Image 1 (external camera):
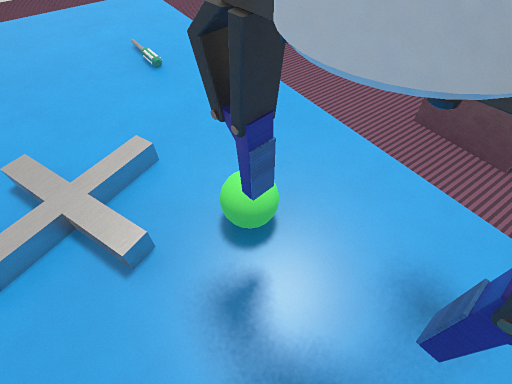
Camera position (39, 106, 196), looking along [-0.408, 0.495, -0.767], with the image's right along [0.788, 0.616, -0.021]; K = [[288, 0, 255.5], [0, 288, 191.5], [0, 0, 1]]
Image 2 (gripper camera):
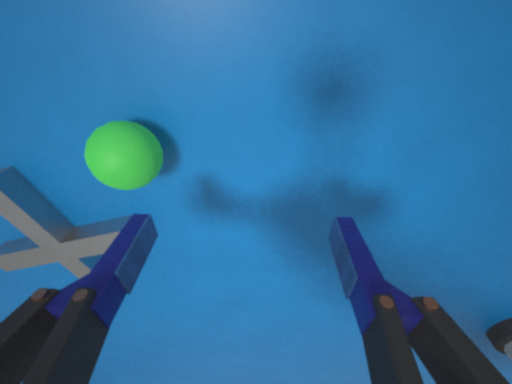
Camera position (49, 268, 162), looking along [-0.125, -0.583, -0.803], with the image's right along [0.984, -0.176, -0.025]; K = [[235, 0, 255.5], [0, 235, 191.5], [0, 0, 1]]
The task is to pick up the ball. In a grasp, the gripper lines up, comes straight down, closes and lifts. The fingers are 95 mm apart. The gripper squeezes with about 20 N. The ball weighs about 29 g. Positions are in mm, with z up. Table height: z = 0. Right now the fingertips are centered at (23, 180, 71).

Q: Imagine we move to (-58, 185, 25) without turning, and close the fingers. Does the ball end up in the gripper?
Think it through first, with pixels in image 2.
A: Open fingertips: (71, 187) and (200, 189)
Their height above the table: 25 mm
Way in: clear.
The fingers overlap it by 12 mm from their tips.
They meet a corner or a slope.
That's too steep for friction to hold.
Answer: No.
